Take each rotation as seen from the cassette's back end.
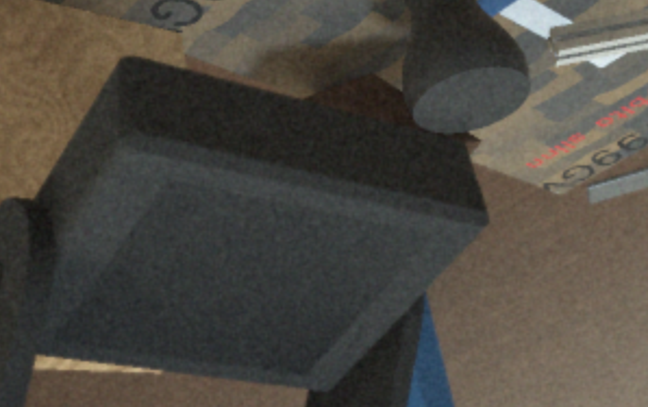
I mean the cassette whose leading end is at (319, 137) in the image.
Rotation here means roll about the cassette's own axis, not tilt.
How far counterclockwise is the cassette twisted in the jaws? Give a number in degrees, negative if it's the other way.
7
